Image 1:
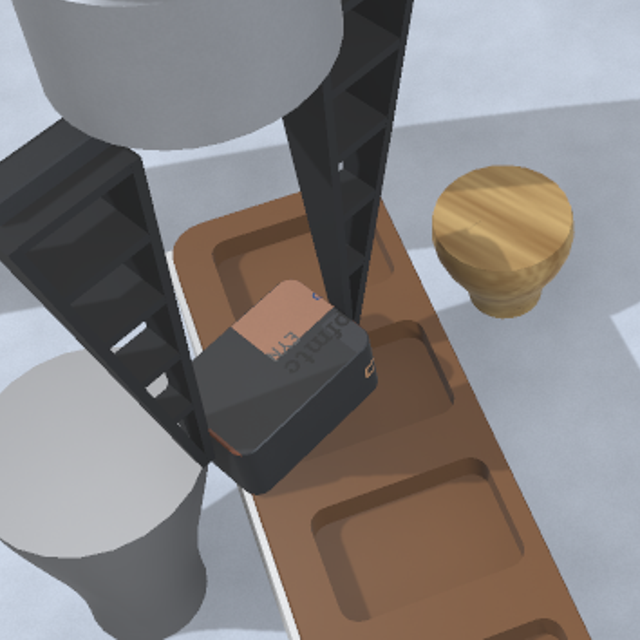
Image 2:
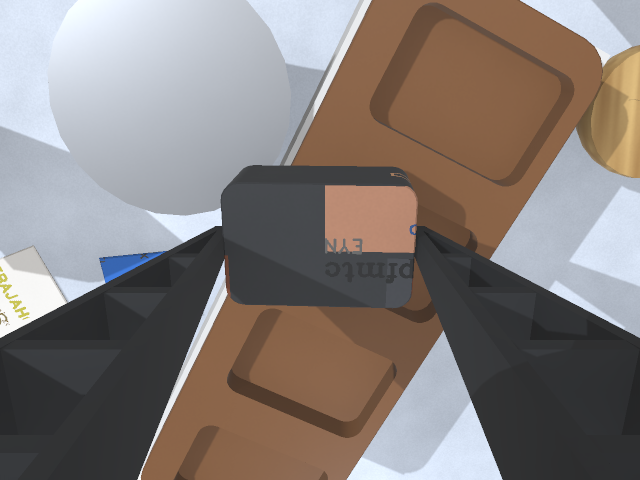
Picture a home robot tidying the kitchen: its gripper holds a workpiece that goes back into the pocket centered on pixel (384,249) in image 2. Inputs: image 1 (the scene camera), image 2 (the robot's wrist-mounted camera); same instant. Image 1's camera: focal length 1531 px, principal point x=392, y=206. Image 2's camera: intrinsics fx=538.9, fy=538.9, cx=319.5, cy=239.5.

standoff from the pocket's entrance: 3.2 mm
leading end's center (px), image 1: x=281, y=406
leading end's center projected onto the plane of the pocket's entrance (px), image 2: x=322, y=219
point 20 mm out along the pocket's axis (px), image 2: x=392, y=276
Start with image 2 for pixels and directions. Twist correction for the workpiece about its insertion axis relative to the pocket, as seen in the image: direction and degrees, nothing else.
clockwise 27°
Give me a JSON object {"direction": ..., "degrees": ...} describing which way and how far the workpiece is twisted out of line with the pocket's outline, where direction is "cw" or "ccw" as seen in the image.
{"direction": "ccw", "degrees": 27}
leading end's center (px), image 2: x=322, y=222
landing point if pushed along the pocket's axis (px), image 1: x=282, y=412
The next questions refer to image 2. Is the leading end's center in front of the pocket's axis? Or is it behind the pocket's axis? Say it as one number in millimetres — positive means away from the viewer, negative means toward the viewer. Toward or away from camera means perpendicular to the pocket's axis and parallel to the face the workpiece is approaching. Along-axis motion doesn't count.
-12.6
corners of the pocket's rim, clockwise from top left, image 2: x=337, y=163, x=484, y=237, x=426, y=328, x=286, y=262
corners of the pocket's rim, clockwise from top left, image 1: x=253, y=370, x=417, y=315, x=460, y=407, x=288, y=467
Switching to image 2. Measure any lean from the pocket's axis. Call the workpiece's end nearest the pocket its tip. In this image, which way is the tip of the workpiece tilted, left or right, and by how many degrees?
Right, 3 degrees
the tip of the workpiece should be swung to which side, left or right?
left
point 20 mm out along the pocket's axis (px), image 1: x=347, y=345
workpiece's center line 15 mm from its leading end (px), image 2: x=319, y=239
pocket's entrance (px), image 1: x=354, y=388
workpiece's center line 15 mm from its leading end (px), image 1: x=271, y=376
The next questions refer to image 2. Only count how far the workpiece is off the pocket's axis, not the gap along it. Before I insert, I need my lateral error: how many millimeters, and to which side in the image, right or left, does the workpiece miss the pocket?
16.2 mm, left
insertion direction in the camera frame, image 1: [0.08, 0.65, 0.76]
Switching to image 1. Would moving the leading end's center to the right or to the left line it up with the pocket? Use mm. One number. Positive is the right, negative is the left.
20.4
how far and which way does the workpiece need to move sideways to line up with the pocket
20.4 mm right
